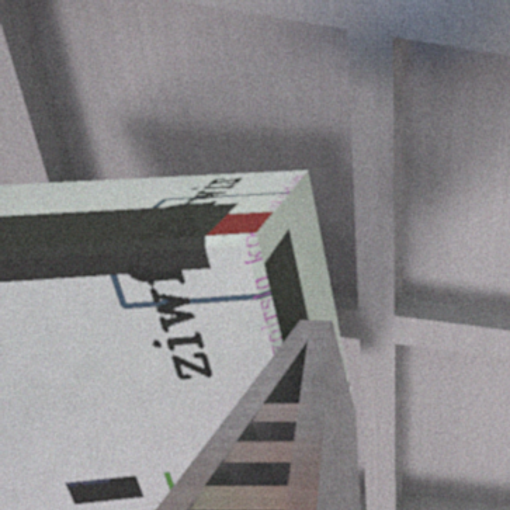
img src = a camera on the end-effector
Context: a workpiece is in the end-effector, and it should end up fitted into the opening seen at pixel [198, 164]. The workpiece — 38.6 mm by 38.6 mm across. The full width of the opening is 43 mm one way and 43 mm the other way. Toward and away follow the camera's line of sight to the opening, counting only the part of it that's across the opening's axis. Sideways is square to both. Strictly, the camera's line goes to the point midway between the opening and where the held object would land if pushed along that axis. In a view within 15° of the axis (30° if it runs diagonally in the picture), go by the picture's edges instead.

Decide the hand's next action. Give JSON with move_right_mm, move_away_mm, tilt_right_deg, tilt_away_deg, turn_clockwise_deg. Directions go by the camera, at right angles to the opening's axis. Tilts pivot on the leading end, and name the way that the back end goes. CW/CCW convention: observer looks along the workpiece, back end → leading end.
{"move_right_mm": -12.9, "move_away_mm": -14.3, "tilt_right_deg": 0, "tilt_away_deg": 13, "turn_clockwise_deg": 9}
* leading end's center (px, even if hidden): (198, 305)
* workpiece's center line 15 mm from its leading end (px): (160, 352)
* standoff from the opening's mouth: 7.1 mm
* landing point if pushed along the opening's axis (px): (219, 281)
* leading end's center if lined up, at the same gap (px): (173, 184)
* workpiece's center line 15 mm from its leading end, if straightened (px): (145, 367)
